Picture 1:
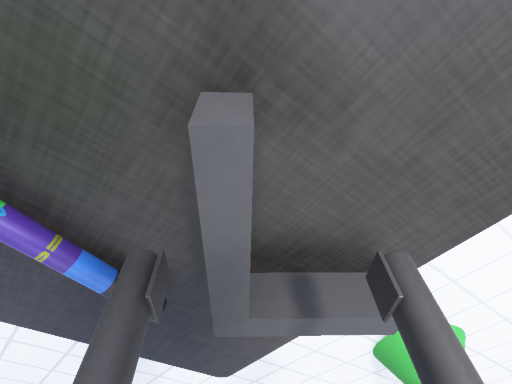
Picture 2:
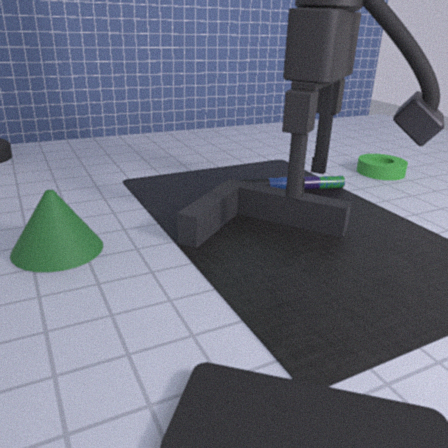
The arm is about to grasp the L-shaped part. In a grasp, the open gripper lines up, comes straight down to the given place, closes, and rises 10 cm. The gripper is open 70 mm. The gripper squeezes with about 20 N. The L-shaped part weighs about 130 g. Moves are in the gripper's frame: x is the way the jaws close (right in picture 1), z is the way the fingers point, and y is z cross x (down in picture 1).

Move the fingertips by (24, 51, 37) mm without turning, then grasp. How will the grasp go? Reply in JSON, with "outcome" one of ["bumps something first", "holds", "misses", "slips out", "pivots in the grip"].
{"outcome": "bumps something first"}

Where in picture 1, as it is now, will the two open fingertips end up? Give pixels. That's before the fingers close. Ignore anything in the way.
(239, 268) and (362, 269)

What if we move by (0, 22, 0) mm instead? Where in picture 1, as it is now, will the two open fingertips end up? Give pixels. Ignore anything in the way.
(176, 299) and (354, 299)

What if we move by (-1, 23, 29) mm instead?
(185, 243) and (332, 244)

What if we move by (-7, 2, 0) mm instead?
(146, 267) and (348, 267)

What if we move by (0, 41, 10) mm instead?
(186, 301) and (337, 301)

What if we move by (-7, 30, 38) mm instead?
(179, 240) and (315, 241)

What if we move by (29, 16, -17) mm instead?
(252, 336) and (457, 334)
